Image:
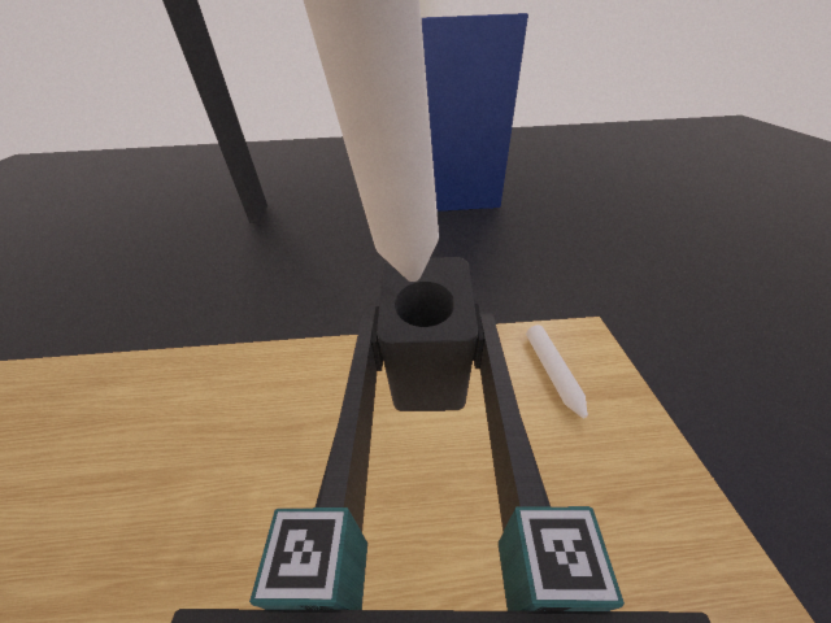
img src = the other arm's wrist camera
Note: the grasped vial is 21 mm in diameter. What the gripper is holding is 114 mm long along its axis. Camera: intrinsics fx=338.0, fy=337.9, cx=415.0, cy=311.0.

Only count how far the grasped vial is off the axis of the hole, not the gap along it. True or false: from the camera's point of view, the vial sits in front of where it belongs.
False
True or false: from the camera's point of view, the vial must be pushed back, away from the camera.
False
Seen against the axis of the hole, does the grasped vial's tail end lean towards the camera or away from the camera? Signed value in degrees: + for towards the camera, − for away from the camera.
3.6
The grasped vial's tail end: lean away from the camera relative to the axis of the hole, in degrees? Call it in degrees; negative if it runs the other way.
-3.6
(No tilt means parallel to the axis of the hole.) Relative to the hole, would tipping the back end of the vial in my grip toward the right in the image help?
Yes
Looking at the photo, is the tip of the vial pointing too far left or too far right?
It's pointing too far right.
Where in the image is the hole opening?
(424, 303)
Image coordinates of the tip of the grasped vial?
(413, 276)
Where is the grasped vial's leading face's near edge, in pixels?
(413, 281)
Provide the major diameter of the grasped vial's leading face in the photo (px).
14 px
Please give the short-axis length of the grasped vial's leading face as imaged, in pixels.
11 px
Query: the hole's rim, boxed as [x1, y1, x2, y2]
[394, 281, 454, 326]
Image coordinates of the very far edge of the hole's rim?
(423, 281)
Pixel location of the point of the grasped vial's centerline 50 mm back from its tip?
(388, 143)
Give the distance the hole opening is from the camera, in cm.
12.9 cm
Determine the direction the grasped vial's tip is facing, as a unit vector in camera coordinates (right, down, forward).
[0.12, 0.58, 0.81]
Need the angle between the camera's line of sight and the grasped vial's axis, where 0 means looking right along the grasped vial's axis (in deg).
41.9°
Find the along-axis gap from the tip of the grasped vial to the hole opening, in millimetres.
10 mm
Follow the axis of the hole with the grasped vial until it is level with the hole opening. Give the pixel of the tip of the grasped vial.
(414, 294)
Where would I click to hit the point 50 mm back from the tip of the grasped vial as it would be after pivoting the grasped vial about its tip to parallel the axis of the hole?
(403, 136)
